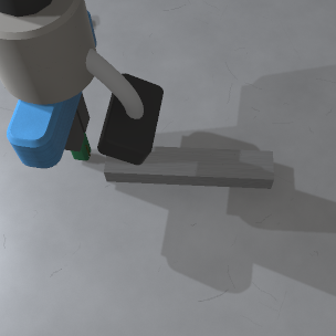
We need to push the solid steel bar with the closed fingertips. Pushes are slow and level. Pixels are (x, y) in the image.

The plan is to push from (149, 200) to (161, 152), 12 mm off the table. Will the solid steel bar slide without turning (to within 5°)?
No
